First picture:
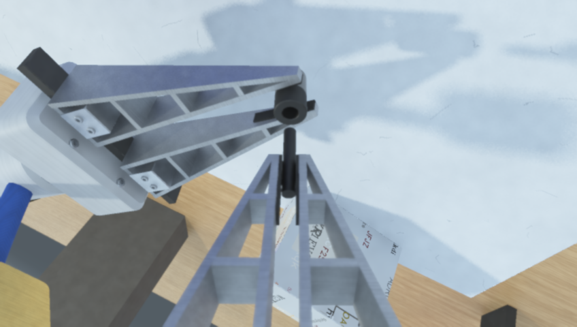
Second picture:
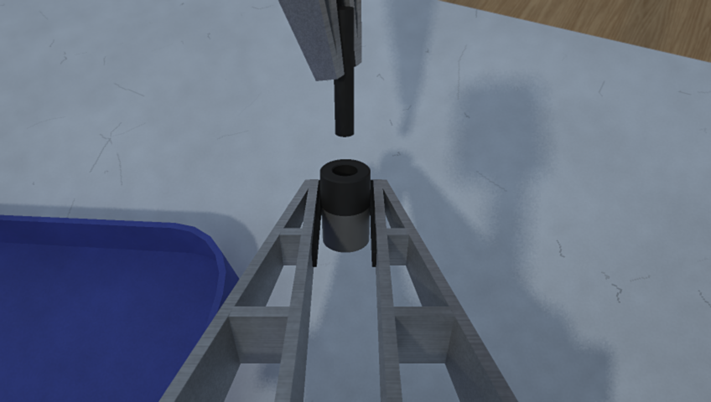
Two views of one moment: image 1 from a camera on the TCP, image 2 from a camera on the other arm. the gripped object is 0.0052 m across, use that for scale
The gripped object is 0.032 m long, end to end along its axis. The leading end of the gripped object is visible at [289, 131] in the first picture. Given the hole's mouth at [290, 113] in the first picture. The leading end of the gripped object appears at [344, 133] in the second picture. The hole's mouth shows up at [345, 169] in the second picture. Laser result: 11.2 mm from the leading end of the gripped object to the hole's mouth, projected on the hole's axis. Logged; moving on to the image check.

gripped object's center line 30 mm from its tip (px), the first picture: [288, 189]
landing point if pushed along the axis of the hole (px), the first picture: [290, 113]
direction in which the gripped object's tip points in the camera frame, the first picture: [0.02, -0.76, 0.66]
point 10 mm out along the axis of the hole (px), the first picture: [289, 129]
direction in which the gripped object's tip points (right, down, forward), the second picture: [0.00, 0.85, 0.52]

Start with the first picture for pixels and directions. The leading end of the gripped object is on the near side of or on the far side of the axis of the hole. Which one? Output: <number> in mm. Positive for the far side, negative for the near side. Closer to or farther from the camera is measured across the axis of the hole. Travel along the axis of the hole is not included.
0
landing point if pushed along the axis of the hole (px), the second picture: [345, 169]
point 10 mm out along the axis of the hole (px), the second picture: [344, 137]
